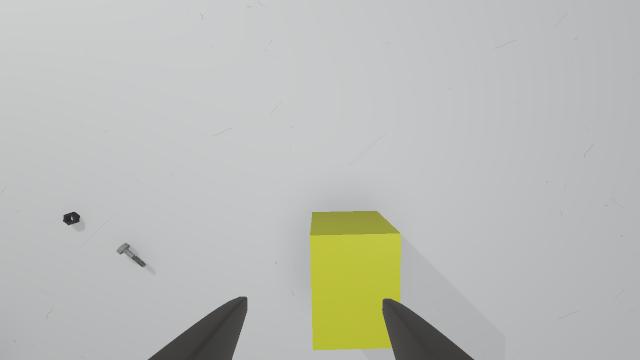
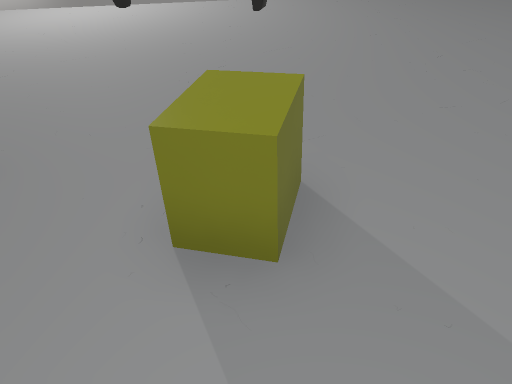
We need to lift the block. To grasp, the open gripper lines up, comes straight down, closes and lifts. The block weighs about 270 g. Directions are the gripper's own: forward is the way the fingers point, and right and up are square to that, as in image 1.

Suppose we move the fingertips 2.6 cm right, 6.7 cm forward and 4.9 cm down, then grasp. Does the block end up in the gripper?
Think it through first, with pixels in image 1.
Open fingertips: [305, 318] and [393, 319]
Their height above the table: 4.0 cm
Way in: clear.
The fingers overlap it by 2.9 cm from their tips.
Width at the pads: 5.6 cm
Once gripped, the pads press on it head-on.
Weight: about 270 g
Center of mass: [349, 269], 3.7 cm horizontally from the middle of where it's gripped
The pads can hold that.
Answer: Yes.
